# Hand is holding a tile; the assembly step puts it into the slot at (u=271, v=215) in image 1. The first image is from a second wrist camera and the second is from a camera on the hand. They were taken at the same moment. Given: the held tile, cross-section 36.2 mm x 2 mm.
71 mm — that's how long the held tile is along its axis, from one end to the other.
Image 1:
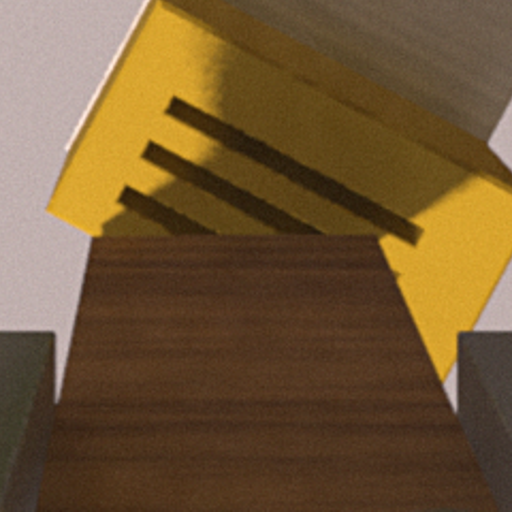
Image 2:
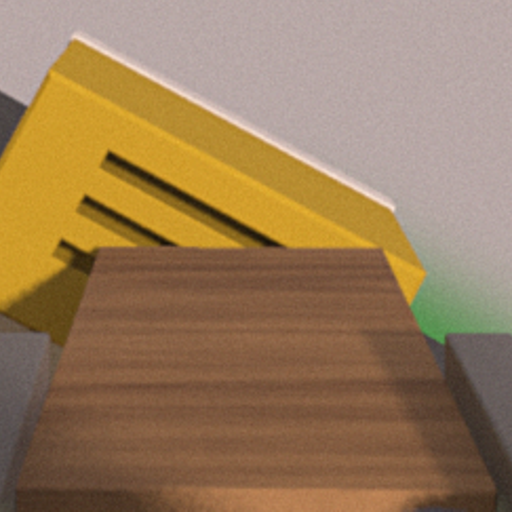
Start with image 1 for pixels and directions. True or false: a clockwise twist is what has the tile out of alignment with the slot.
False
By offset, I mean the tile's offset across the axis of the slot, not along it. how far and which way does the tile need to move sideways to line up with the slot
5.2 mm right
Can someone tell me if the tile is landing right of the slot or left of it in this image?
It's landing left of it.
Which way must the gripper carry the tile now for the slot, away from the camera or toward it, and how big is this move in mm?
Toward the camera, 2.0 mm.
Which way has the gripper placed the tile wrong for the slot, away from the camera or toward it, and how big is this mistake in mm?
Away from the camera, 2.0 mm.
